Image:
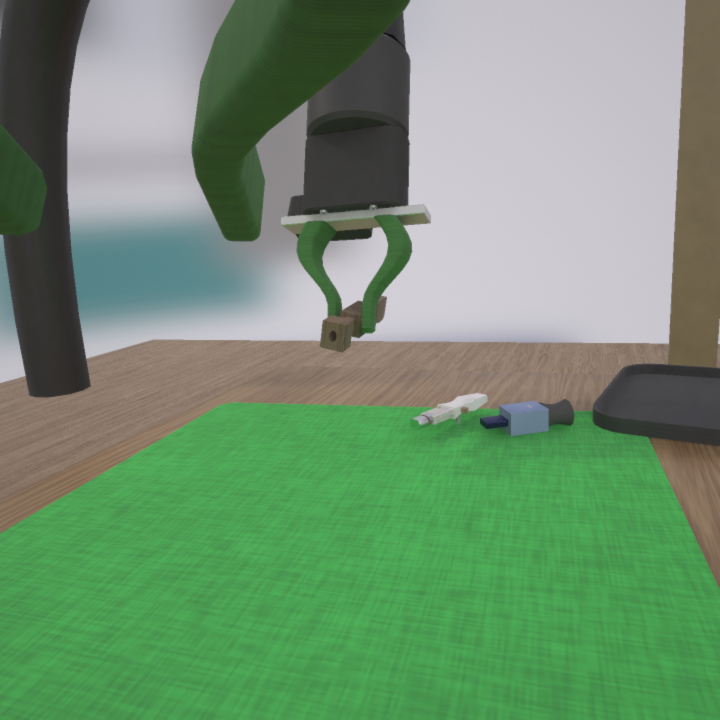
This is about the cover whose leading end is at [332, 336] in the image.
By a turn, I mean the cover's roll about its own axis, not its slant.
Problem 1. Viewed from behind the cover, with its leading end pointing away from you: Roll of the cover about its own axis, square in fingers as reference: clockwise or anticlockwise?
Anticlockwise
